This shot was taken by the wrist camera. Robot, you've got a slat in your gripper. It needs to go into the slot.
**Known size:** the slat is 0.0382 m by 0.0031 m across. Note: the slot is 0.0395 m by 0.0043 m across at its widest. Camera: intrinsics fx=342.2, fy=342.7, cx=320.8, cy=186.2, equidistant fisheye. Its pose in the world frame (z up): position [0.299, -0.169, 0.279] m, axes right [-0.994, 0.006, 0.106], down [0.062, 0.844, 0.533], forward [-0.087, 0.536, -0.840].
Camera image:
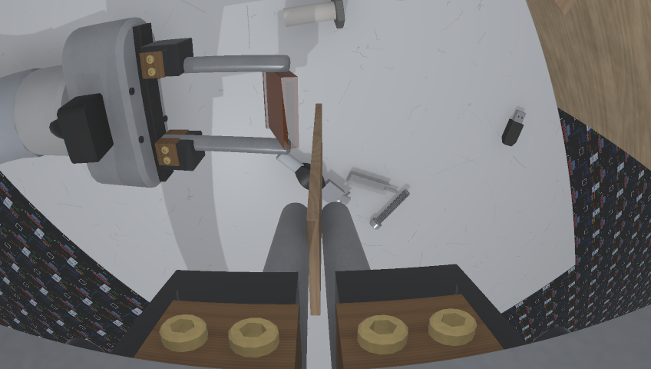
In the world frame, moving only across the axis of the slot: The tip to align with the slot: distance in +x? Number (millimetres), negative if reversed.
5.8
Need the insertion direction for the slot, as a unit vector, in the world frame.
[0.27, -0.01, -0.96]
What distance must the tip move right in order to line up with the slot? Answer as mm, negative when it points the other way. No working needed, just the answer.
-6.0
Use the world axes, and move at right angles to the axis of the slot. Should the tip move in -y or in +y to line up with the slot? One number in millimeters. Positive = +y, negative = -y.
-3.4
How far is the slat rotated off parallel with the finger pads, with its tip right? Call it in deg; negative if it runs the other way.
2
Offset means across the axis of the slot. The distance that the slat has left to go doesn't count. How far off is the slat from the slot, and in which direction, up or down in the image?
3.4 mm down
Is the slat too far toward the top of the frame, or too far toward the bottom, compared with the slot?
Too far toward the bottom
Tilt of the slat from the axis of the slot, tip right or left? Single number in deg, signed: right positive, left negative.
22
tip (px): (319, 138)
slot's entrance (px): (290, 114)
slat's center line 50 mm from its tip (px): (317, 189)
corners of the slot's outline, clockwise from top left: (285, 82), (293, 81), (295, 144), (288, 145)
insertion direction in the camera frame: [-0.37, -0.51, 0.78]
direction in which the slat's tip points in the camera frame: [0.01, -0.52, 0.86]
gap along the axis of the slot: 30.3 mm
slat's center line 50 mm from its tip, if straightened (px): (364, 187)
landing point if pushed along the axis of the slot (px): (300, 118)
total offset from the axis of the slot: 6.9 mm
